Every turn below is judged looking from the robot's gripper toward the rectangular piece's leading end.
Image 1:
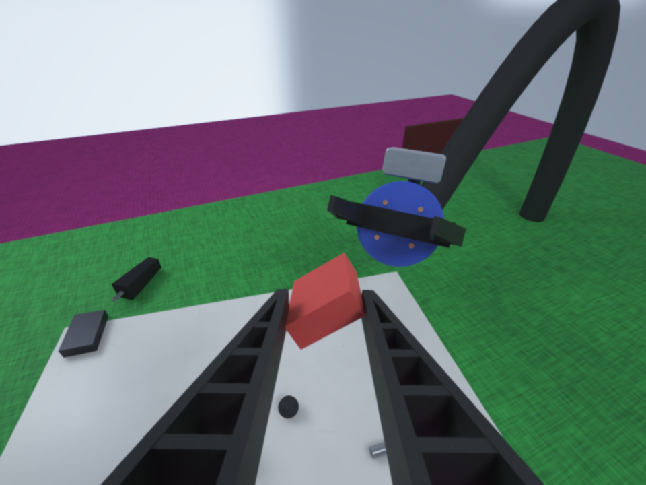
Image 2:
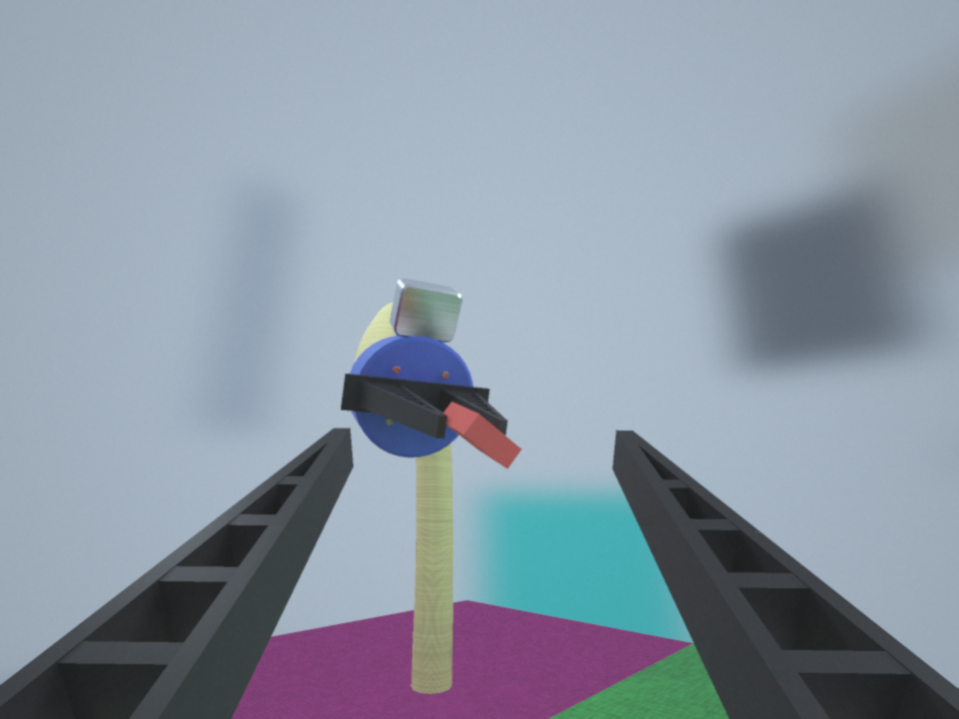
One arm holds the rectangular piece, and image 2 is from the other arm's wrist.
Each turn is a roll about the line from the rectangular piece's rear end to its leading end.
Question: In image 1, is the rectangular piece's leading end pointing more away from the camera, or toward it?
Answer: away
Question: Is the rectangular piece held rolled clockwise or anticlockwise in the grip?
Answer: anticlockwise
